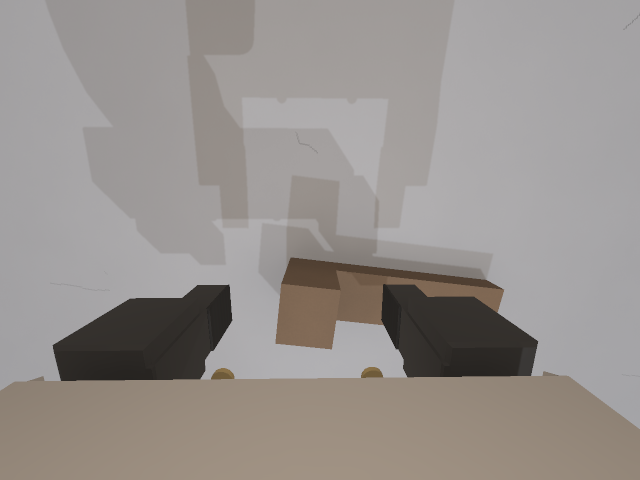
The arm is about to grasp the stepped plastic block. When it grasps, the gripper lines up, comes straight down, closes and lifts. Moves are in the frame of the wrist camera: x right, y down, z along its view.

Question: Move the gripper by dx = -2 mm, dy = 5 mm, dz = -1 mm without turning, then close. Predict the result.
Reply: It's held firmly, and lifts cleanly.

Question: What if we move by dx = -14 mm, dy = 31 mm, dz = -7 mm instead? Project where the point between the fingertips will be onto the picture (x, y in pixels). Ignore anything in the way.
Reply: (274, 377)

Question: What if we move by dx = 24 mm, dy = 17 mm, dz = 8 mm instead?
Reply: (357, 333)

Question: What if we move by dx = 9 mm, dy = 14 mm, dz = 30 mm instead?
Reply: (325, 314)

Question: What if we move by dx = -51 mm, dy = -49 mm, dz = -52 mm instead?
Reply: (96, 163)

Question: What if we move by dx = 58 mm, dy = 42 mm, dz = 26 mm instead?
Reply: (410, 365)
